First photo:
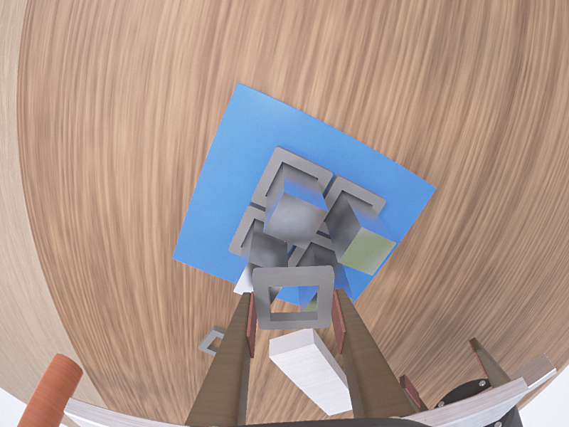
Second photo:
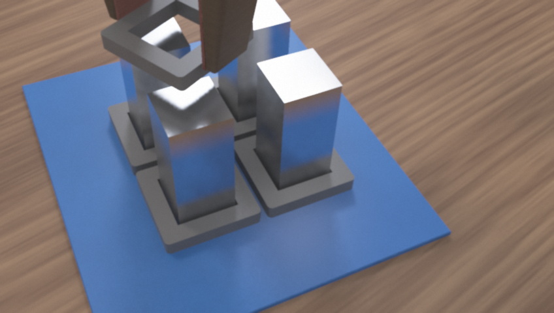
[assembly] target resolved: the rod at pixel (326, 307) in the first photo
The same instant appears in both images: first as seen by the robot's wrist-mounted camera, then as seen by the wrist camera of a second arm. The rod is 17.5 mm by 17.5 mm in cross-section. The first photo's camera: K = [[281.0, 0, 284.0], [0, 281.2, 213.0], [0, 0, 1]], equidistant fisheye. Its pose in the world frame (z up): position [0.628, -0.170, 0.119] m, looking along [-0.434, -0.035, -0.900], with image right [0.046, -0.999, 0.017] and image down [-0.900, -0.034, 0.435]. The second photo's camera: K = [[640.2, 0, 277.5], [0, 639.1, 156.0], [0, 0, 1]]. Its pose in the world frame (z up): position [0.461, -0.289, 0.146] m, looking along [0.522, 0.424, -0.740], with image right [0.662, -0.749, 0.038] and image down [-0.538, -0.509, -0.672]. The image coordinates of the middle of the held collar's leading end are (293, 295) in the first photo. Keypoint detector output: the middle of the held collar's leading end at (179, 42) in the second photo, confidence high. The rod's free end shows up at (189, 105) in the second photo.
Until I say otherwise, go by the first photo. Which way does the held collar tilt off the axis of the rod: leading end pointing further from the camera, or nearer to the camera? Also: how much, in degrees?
0°
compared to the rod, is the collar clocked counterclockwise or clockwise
counterclockwise
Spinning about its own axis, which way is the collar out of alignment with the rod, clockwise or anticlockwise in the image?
It's out anticlockwise.
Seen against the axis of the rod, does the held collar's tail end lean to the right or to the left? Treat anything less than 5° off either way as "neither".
neither
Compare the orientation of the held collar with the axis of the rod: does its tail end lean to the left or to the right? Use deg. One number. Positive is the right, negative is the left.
-1
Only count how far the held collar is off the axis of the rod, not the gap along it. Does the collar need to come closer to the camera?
No.
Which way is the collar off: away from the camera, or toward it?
toward
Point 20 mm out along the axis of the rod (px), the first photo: (333, 342)
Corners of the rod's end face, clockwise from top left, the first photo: (319, 287), (353, 299), (333, 324), (300, 314)
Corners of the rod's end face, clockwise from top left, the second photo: (146, 93), (208, 76), (233, 117), (168, 137)
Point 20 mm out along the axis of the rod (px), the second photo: (184, 43)
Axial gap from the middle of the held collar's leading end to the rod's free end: 5.3 mm
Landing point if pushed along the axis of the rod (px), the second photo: (181, 57)
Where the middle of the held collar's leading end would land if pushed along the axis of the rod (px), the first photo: (292, 287)
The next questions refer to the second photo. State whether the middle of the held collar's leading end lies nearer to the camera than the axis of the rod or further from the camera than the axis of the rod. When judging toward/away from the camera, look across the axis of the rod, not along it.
Further
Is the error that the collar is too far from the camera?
Yes
